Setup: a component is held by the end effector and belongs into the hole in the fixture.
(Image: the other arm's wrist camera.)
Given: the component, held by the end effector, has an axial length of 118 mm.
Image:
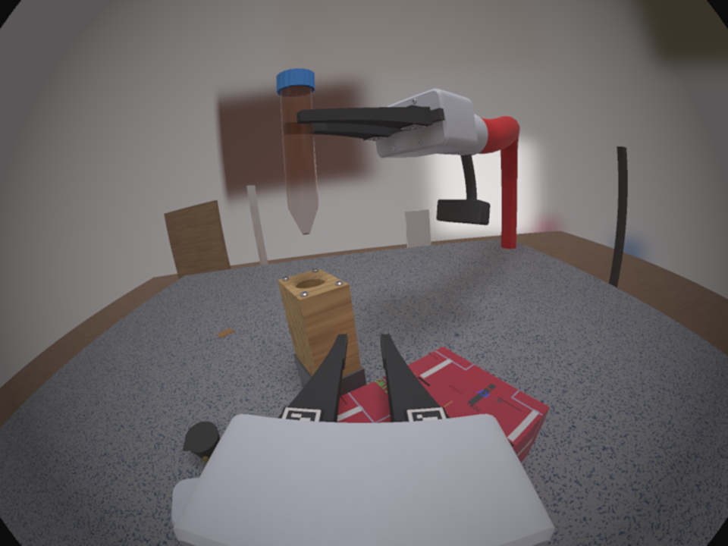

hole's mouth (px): [310, 281]
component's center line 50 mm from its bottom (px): [299, 164]
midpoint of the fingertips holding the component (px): [290, 123]
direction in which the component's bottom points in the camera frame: [0.06, 0.94, 0.33]
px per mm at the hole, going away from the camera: 0.4
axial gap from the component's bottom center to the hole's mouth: 39 mm
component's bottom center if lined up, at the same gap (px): [301, 233]
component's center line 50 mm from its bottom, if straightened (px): [296, 164]
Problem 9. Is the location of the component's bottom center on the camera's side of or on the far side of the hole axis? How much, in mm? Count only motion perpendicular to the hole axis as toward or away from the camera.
Can't tell exactly from this view: somewhere between 13 mm to the camera's side and 2 mm to the camera's side. A closer look or another angle would help.
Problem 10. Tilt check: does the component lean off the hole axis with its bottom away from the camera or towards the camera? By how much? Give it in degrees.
away, 2 degrees
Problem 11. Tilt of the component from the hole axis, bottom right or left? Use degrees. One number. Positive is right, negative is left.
-2
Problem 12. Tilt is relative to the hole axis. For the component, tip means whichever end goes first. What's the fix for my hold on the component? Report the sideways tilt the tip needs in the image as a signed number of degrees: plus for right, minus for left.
2°
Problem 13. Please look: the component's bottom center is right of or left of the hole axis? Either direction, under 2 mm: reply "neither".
right
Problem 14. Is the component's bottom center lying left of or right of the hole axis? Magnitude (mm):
right, 3 mm
